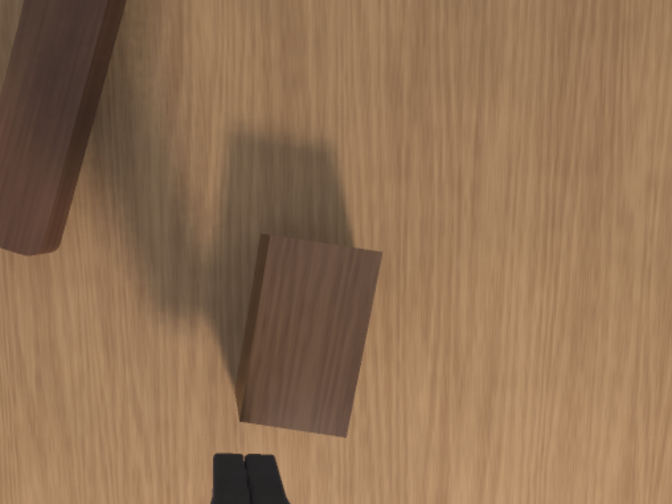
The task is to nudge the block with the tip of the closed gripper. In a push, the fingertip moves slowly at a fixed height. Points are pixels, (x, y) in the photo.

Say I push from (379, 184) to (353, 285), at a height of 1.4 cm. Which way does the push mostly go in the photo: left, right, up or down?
down

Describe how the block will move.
It slides, and turns clockwise by about 15° (seen from above).
